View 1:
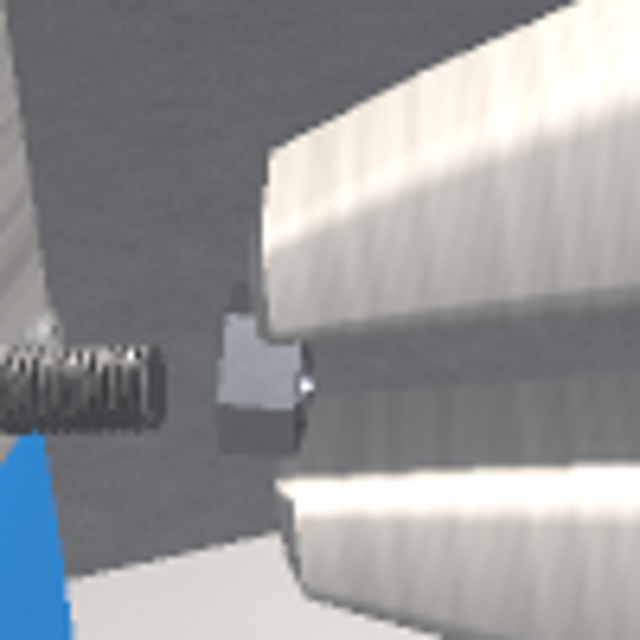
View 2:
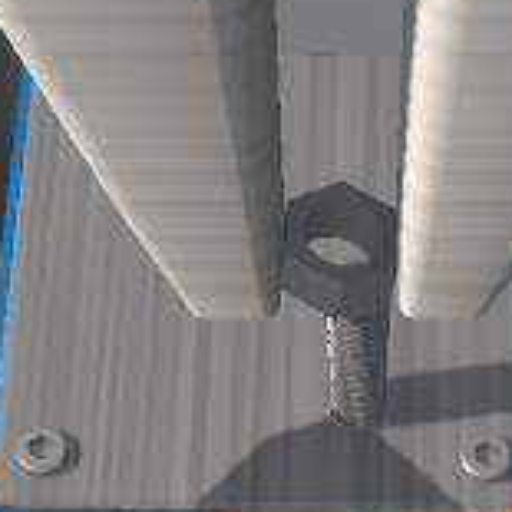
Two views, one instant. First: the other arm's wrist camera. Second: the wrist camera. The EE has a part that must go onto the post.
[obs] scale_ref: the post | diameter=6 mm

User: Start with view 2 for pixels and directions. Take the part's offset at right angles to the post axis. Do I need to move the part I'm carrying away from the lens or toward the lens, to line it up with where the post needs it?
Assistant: I need to move it away from the lens.

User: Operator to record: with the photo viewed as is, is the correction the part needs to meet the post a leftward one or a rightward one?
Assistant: Rightward

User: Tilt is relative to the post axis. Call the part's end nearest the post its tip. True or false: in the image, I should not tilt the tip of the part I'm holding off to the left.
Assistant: True

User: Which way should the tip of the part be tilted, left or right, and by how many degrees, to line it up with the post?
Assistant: Right, 9 degrees

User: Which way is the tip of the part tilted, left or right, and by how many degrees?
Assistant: Left, 9 degrees
